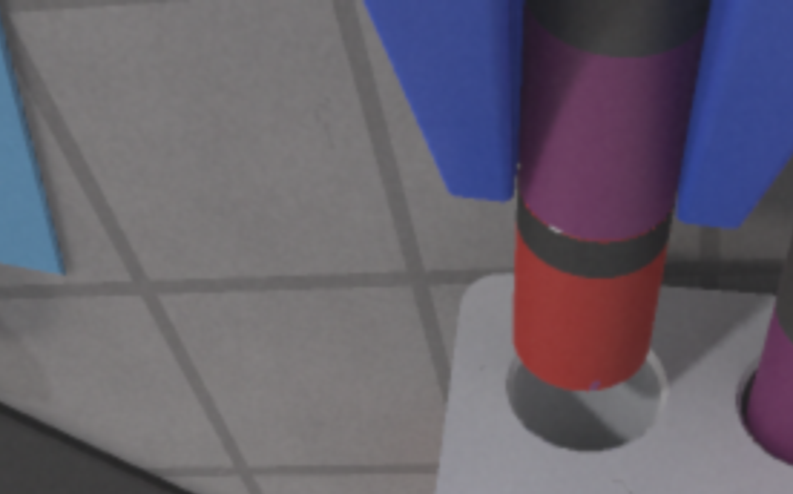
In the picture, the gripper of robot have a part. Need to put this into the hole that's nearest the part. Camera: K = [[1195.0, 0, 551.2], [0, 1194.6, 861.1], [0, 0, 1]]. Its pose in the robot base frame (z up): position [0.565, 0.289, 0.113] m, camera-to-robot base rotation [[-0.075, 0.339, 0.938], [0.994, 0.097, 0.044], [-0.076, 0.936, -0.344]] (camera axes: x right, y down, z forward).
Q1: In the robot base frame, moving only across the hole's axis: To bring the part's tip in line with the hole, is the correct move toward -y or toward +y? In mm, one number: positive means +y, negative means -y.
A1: 1.0
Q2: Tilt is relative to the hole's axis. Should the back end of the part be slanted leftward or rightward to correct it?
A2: It should be slanted leftward.
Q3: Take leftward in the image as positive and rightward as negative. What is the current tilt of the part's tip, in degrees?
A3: 2°
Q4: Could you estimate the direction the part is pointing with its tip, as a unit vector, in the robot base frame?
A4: [1.00, 0.02, 0.02]
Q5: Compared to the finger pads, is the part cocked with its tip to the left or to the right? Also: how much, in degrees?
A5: 0°
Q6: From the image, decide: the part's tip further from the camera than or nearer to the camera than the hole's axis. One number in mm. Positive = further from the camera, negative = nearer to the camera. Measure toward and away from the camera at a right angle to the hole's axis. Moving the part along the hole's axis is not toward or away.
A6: 0.0
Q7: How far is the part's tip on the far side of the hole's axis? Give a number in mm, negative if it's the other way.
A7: 0.0
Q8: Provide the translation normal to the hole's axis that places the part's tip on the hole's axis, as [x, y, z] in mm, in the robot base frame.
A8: [0.0, 1.0, 0.0]
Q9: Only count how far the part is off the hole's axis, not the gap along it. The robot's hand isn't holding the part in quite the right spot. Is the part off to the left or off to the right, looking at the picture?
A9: It's off to the left.
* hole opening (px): (587, 385)
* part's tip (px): (581, 339)
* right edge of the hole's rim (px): (661, 391)
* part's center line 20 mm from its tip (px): (599, 164)
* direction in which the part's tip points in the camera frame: [-0.06, 0.36, 0.93]
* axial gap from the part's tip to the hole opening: 6.6 mm
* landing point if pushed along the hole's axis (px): (578, 385)
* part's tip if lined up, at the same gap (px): (590, 340)
